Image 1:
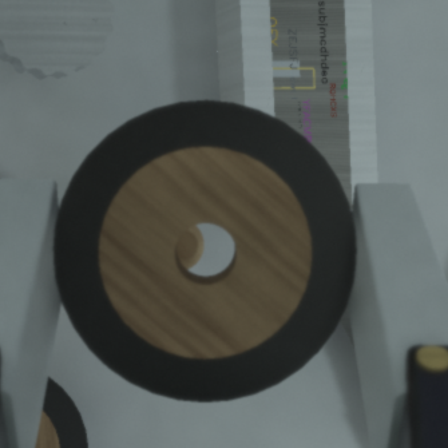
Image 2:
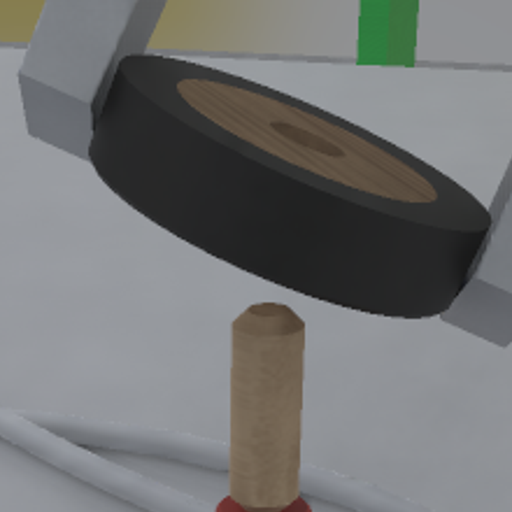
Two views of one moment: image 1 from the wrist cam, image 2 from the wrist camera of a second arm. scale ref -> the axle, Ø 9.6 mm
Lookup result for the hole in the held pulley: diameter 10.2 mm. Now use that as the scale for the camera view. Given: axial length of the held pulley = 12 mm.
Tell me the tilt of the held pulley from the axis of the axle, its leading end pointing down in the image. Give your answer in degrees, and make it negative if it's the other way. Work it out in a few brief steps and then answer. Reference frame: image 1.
Leading end at [205, 247]
10 mm back along its center line: [205, 253]
If it were straight, that would be at [227, 248]
The difference has a component of 6.1 px down in the image
At about 6.06 px/mm, that's 6.1 / 6.06 = 1.0 mm
Its rear end leans asin(1.0 / 10) = 6° that way, so its leading end points up in the image
So: -6
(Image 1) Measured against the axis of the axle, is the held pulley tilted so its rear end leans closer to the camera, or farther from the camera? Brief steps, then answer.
Leading end at [205, 247]
10 mm back along its center line: [205, 253]
If it were straight, that would be at [227, 248]
The difference has a component of 20.2 px closer to the camera
At about 5.6 px/mm, that's 20.2 / 5.6 = 3.6 mm
Its rear end leans asin(3.6 / 10) = 21° that way, so its leading end points farther from the camera
So: closer
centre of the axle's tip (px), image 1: [183, 245]
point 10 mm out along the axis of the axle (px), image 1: [203, 246]
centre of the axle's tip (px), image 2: [268, 309]
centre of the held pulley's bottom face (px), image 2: [270, 227]
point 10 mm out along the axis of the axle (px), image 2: [270, 232]
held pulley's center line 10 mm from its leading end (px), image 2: [302, 151]
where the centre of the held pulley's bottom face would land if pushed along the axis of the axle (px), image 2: [267, 309]
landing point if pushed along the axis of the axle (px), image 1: [184, 245]
